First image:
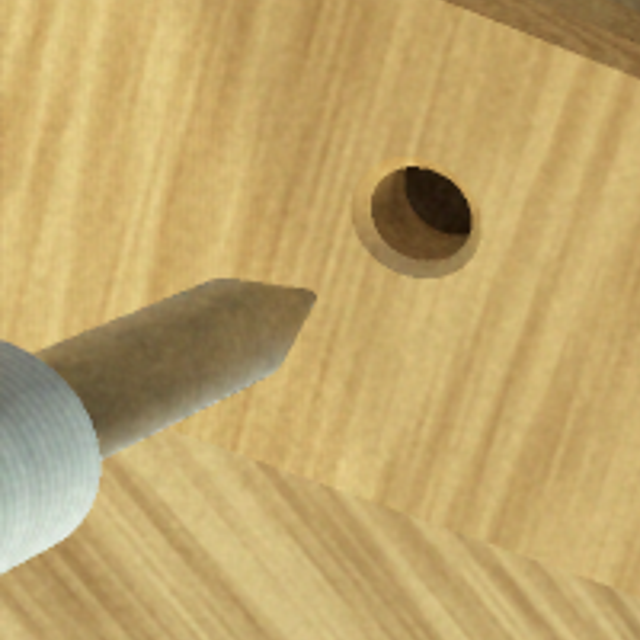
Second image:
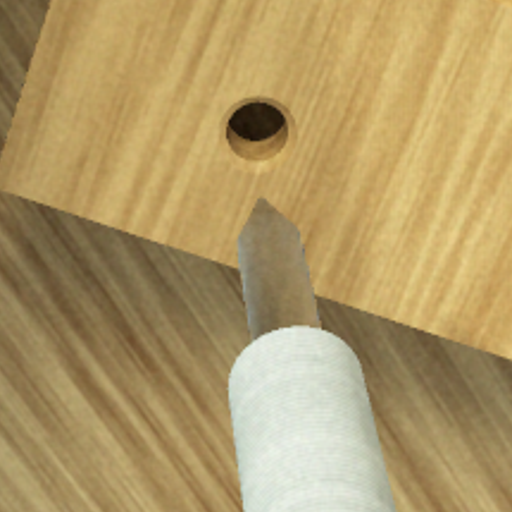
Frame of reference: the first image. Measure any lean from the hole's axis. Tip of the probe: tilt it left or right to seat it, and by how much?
Left by 3.4°

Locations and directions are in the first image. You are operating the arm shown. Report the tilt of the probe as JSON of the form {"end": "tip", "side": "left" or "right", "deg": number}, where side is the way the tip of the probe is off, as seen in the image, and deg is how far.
{"end": "tip", "side": "right", "deg": 3.4}

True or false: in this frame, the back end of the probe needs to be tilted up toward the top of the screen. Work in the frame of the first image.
False

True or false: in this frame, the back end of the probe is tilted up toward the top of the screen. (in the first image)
True

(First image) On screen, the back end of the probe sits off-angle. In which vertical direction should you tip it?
Down
